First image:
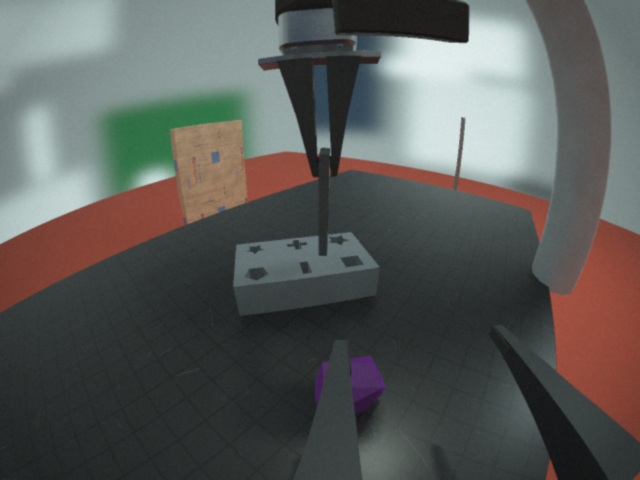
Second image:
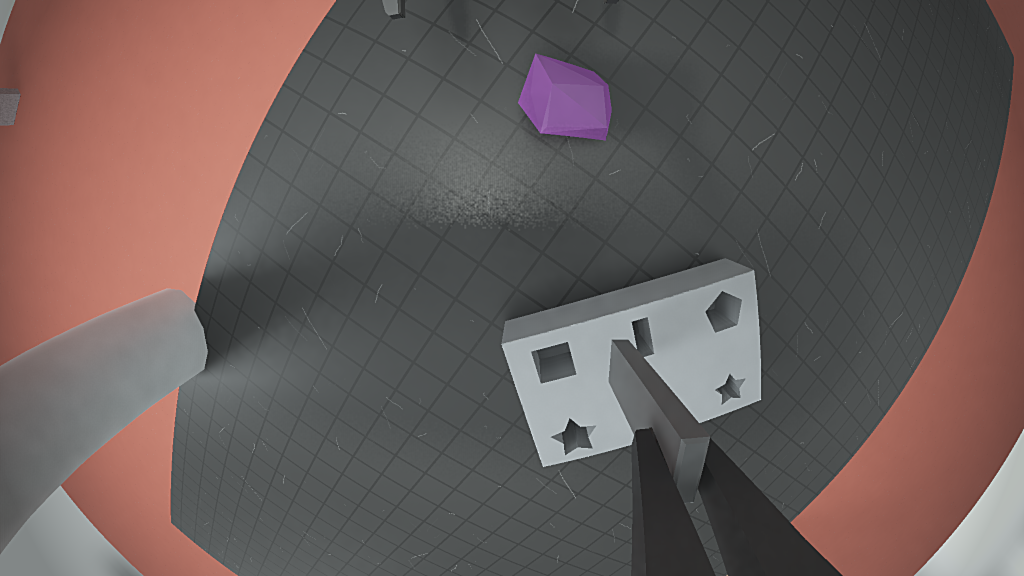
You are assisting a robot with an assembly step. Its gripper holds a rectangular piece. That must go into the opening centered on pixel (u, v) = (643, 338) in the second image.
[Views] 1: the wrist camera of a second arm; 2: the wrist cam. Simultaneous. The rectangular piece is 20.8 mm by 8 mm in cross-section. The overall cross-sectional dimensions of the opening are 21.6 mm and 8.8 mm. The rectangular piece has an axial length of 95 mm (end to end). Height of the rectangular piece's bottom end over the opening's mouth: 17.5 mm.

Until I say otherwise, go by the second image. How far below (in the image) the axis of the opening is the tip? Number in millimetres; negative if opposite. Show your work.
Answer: Tip at (617, 360), opening at (643, 338)
Gap along the axis ≈ 17.5 mm
Pushed straight in, it lands at (610, 345)
Its miss has a component of 7.5 px toward the bottom of the picture
Scale that way ≈ 1.81 px/mm
Offset = 7.5 / 1.81 = 4.1 mm
So: 4.1
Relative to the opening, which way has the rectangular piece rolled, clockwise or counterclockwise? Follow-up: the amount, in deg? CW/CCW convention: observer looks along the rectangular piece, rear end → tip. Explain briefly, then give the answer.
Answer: Across its tip, its midline runs from (611, 360) to (623, 360)
Matched to the opening, that would run from (611, 362) to (623, 358)
So it's rolled about 17° clockwise
So: 17 deg clockwise
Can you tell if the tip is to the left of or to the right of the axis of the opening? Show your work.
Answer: Tip at (617, 360), opening at (643, 338)
Gap along the axis ≈ 17.5 mm
Pushed straight in, it lands at (610, 345)
Its miss has a component of 31.7 px left
Scale that way ≈ 1.86 px/mm
Offset = 31.7 / 1.86 = 17.0 mm
So: left
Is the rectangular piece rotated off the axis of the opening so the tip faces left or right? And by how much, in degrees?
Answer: 1 deg right
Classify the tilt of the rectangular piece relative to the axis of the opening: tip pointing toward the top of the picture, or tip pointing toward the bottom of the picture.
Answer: down
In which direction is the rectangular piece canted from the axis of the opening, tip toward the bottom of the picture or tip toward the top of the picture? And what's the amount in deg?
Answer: 7 deg down
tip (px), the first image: (323, 250)
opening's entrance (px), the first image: (305, 267)
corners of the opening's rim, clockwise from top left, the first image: (299, 262), (307, 261), (312, 272), (303, 273)
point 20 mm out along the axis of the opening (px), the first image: (304, 249)
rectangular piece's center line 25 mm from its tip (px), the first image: (323, 227)
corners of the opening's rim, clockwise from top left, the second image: (631, 321), (647, 316), (654, 354), (638, 358)
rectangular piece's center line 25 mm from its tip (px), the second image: (630, 379)
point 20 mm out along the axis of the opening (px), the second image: (654, 353)
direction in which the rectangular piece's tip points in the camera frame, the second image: [0.07, -0.13, 0.99]
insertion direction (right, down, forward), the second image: [0.05, -0.25, 0.97]
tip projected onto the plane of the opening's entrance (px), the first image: (323, 265)
